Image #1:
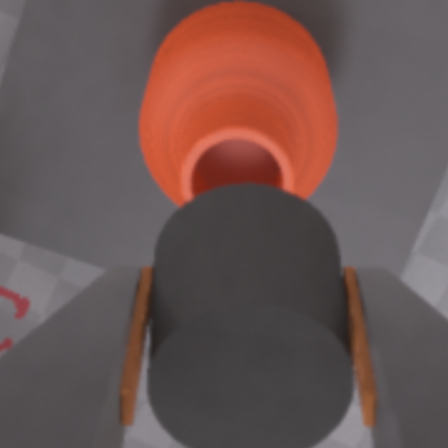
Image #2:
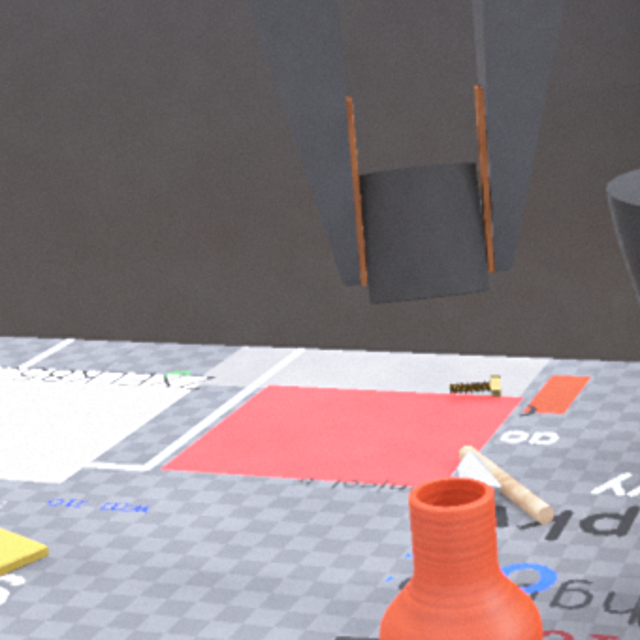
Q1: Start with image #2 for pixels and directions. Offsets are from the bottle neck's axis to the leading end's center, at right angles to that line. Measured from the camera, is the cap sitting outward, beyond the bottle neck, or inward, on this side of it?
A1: Inward
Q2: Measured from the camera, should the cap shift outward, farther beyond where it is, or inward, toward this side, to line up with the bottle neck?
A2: Outward
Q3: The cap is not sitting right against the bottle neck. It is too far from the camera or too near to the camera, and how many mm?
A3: Too near to the camera, by 3.4 mm.
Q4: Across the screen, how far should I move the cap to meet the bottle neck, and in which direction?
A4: 1.3 mm to the right
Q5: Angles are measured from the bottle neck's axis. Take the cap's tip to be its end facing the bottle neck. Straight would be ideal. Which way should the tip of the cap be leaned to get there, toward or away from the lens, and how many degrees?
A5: Away from the lens, 14°
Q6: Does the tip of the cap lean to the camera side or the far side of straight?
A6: It leans to the camera side, by 14°.
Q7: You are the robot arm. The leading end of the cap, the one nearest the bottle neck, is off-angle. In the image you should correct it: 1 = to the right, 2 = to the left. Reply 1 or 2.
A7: 2
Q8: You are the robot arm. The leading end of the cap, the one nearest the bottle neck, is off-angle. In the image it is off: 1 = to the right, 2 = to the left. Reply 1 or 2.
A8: 1
